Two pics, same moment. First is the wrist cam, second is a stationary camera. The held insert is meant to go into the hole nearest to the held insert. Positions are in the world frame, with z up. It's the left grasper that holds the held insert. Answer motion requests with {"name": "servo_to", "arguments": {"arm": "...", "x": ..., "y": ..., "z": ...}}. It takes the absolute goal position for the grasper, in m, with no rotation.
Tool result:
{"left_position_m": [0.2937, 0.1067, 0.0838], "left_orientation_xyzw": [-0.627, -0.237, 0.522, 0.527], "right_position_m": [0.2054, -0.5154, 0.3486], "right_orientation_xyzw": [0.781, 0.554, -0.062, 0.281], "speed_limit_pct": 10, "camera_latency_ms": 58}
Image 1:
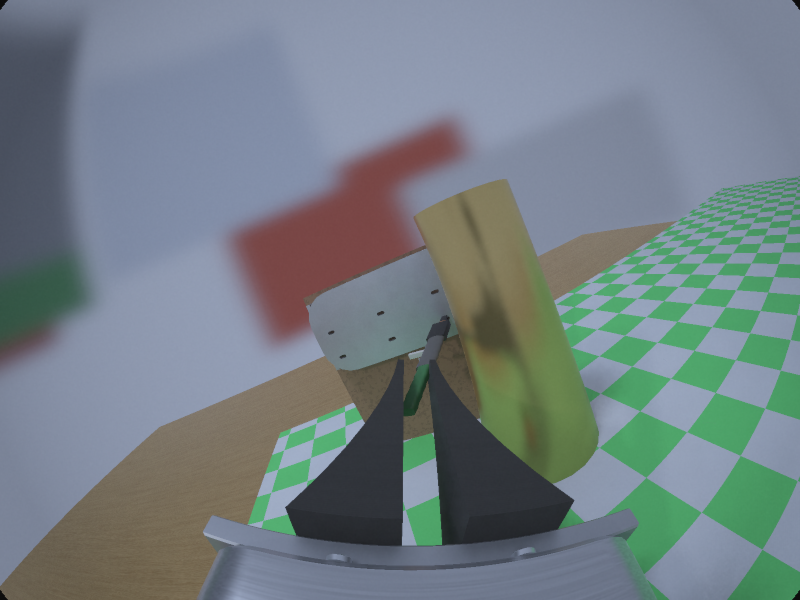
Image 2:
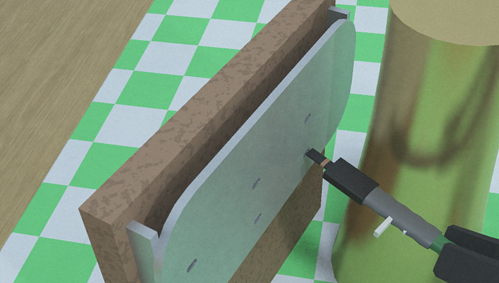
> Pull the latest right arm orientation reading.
[0.781, 0.554, -0.062, 0.281]
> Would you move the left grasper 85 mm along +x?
{"name": "servo_to", "arguments": {"arm": "left", "x": 0.3787, "y": 0.1067, "z": 0.0838}}
